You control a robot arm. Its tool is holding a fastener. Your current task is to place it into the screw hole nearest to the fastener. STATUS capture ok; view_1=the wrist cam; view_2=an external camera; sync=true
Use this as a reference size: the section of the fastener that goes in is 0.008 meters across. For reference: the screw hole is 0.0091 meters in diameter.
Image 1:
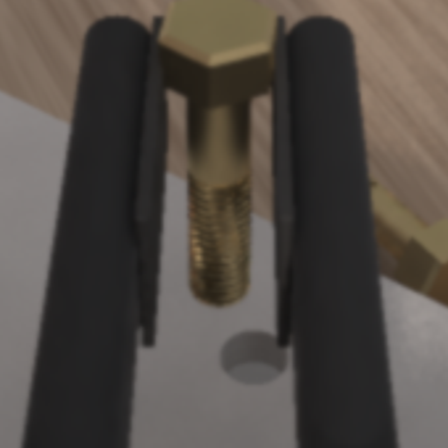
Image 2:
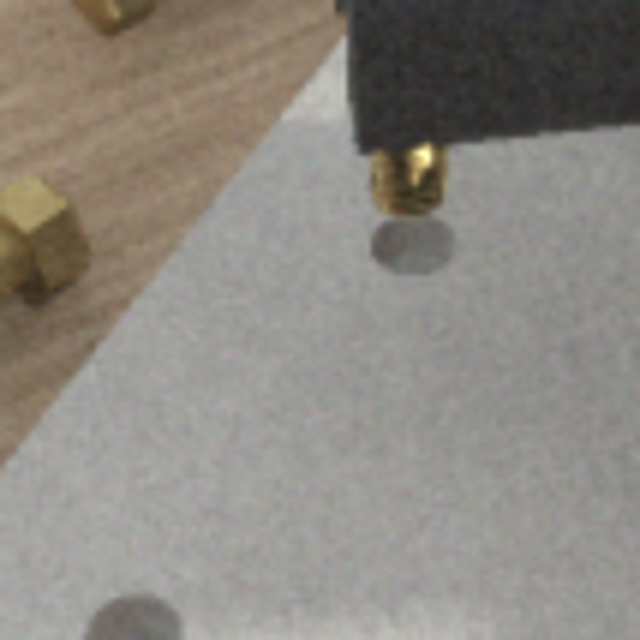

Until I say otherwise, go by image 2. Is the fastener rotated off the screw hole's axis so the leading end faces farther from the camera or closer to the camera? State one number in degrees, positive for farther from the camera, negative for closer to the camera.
0
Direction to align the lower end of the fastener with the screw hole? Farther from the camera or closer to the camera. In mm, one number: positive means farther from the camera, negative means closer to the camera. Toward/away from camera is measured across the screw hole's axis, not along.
4.5
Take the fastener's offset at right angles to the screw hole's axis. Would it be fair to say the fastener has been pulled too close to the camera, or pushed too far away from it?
pulled
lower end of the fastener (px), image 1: (219, 285)
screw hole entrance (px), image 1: (254, 357)
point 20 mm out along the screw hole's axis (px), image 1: (255, 244)
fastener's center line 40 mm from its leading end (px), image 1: (218, 32)
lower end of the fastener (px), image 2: (408, 193)
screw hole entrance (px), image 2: (413, 244)
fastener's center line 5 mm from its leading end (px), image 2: (408, 157)
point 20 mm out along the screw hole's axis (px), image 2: (411, 104)
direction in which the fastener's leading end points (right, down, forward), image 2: [-0.05, 0.83, 0.55]
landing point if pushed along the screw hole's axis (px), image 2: (409, 276)
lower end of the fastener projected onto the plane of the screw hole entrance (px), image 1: (220, 351)
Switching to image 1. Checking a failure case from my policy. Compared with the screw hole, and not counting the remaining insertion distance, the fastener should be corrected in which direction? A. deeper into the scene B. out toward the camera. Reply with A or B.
B
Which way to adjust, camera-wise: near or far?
Near.
